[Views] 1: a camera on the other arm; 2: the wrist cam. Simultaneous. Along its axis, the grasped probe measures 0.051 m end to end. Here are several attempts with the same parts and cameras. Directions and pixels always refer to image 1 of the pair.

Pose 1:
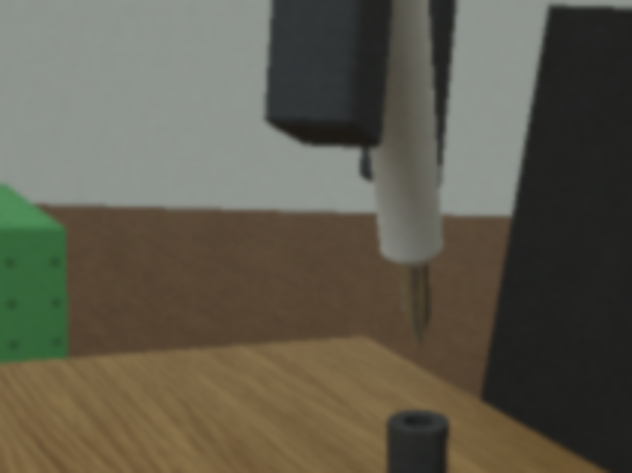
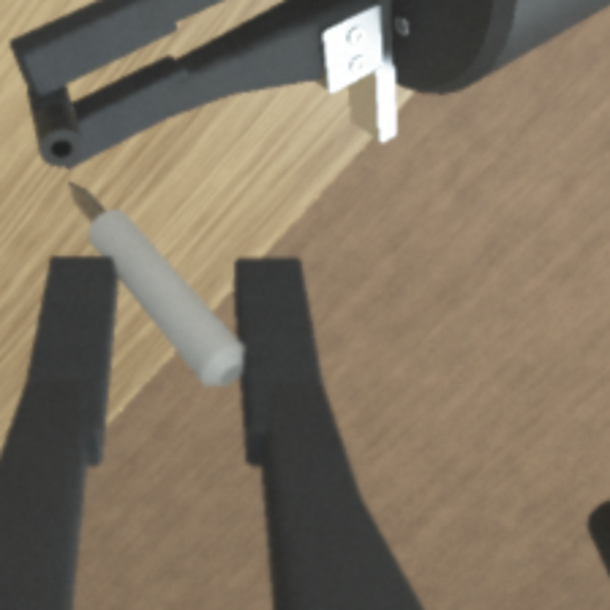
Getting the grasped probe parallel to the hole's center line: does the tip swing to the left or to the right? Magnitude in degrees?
4.9° left

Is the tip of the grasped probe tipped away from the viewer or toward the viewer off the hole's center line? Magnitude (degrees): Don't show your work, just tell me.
17.5° away

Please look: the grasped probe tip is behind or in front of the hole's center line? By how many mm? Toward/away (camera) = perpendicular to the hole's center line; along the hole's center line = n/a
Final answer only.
0 mm

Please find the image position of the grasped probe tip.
[420, 345]

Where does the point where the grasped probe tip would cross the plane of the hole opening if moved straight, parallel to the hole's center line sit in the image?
[418, 420]

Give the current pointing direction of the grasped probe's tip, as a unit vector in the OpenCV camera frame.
[0.08, 0.77, 0.63]

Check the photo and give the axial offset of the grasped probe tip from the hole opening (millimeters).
11

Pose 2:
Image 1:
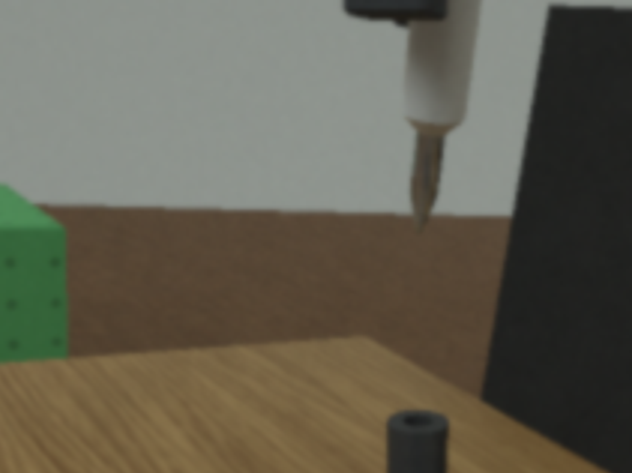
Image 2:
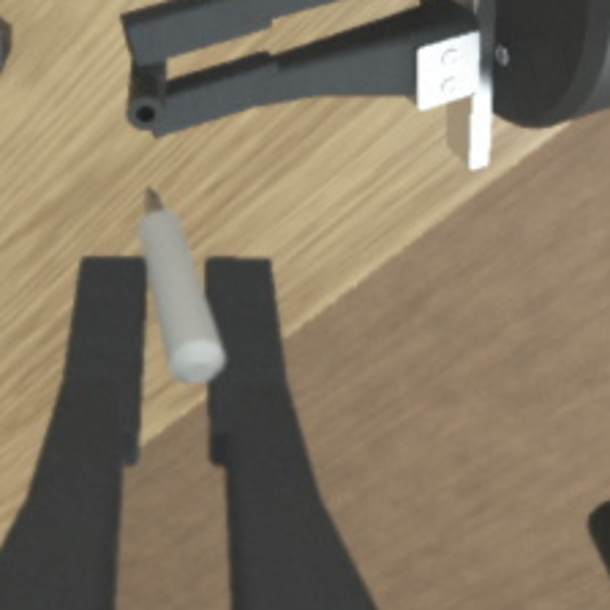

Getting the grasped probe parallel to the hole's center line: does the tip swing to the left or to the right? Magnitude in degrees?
5.6° right

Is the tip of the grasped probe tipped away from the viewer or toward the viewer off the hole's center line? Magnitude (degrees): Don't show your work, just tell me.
11.2° away

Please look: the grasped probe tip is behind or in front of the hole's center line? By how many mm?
1 mm in front

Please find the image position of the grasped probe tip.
[418, 234]

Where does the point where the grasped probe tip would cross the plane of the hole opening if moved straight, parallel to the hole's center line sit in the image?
[415, 424]

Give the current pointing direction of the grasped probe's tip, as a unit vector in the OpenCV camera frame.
[-0.11, 0.83, 0.54]

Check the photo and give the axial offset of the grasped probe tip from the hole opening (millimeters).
26

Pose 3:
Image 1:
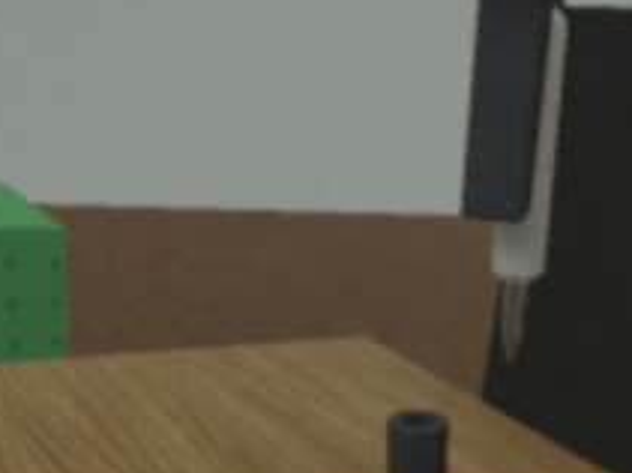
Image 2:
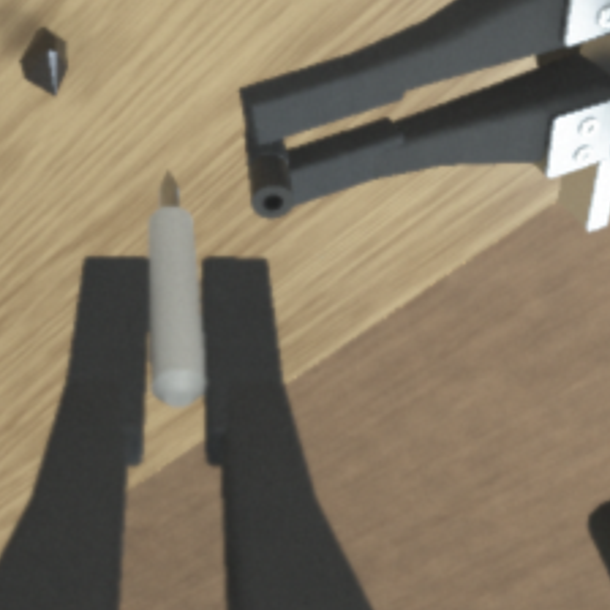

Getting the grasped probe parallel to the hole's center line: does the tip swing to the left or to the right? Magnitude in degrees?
1.1° right

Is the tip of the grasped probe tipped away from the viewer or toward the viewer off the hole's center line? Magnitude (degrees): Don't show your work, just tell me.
2.6° away

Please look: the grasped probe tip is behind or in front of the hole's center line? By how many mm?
19 mm behind

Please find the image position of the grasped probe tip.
[510, 361]

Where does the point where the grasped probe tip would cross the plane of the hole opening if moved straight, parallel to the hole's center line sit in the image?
[508, 379]

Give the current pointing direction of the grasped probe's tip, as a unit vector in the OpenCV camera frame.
[-0.03, 0.91, 0.42]

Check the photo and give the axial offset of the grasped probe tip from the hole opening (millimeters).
3

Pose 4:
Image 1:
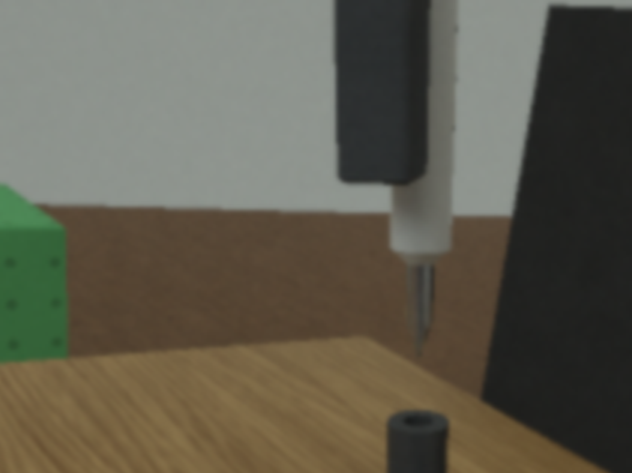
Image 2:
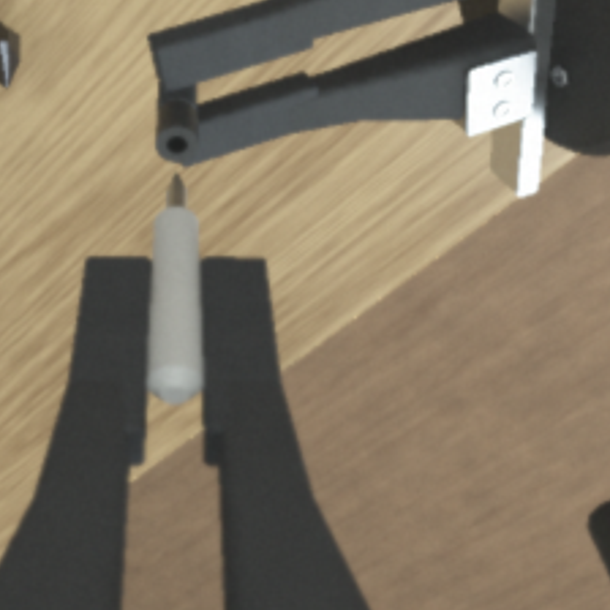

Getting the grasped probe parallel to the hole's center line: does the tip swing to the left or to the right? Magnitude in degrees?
0.0°

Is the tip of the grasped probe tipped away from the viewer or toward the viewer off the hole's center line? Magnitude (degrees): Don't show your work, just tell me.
0.0°

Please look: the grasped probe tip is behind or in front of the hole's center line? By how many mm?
0 mm

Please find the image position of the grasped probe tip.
[419, 357]

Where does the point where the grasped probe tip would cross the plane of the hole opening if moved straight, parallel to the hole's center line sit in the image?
[418, 420]

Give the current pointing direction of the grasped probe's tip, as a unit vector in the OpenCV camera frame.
[-0.01, 0.93, 0.37]

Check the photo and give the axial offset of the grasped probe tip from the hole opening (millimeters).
9

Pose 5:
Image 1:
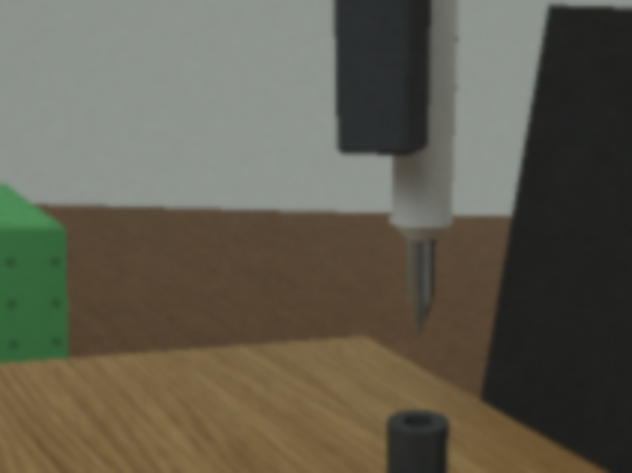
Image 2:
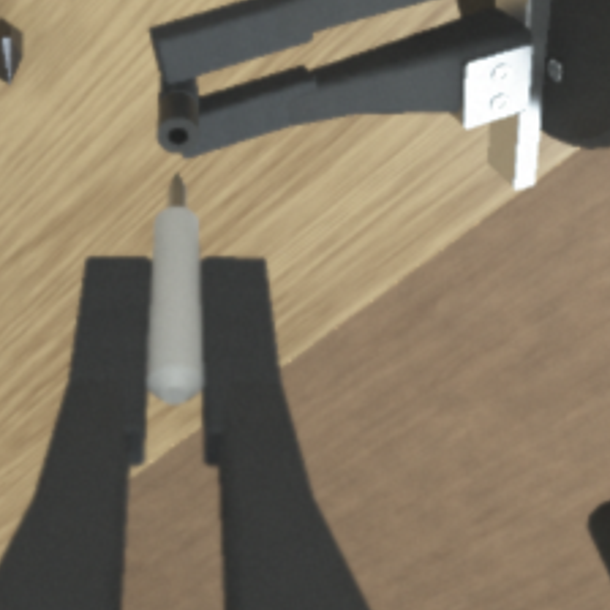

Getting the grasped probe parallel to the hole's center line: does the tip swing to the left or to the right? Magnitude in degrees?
0.0°

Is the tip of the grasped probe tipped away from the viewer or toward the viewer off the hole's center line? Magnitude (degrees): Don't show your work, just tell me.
0.1° toward

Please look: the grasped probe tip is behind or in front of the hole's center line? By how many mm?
0 mm

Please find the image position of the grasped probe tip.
[419, 334]

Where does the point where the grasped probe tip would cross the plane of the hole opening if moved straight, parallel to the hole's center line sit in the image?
[418, 420]

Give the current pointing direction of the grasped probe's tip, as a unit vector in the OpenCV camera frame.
[-0.01, 0.93, 0.37]

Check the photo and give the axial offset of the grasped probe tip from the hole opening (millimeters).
12
